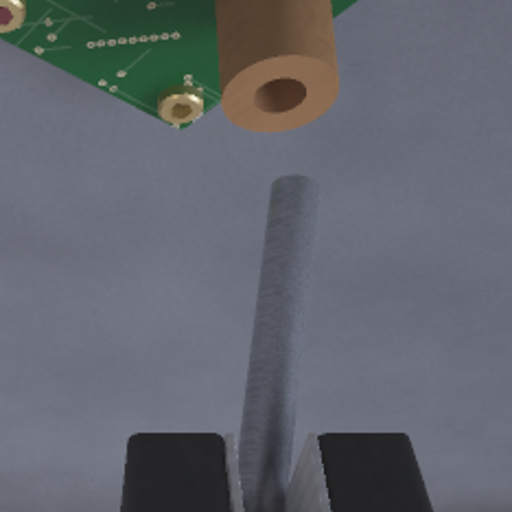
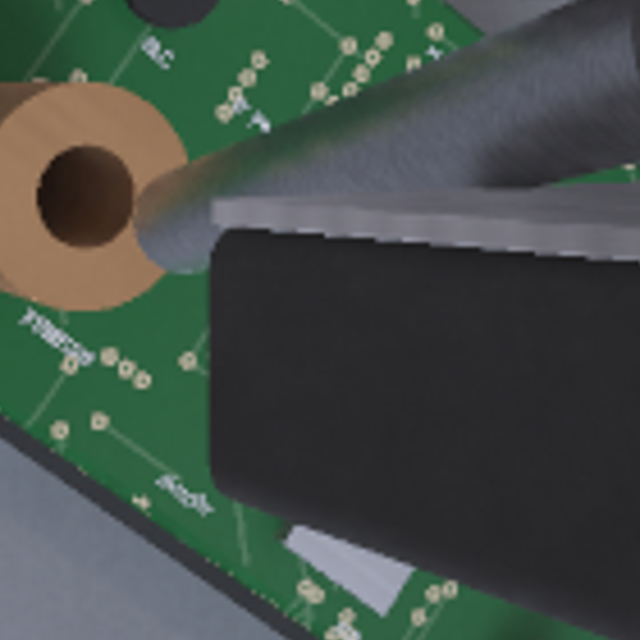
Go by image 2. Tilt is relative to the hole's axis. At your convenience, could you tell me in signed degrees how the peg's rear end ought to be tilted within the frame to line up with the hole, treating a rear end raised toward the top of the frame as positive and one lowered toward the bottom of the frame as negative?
-9°

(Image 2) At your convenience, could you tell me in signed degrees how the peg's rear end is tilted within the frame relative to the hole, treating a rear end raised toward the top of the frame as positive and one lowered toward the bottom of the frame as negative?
+9°

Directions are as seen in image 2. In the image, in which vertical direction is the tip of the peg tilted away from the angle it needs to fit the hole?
Down

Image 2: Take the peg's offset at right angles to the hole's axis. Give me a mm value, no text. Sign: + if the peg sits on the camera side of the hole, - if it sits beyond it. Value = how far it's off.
-1

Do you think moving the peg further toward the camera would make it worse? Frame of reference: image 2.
No

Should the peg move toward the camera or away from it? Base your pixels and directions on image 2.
toward

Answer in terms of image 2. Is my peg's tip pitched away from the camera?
Yes.
